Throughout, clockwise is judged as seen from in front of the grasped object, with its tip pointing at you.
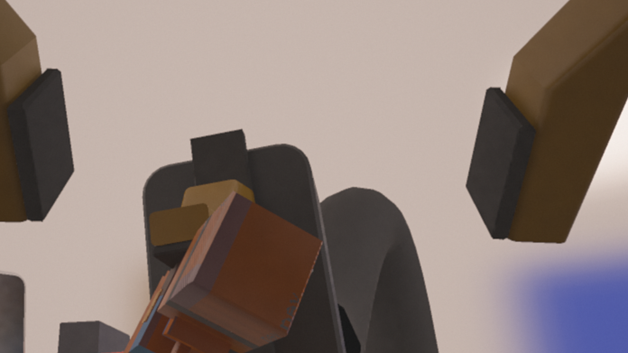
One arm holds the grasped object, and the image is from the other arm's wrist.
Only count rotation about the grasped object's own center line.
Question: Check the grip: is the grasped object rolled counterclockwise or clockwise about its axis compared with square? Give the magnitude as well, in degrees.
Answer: 31° clockwise

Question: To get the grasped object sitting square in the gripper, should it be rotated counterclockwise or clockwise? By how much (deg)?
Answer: 31° counterclockwise
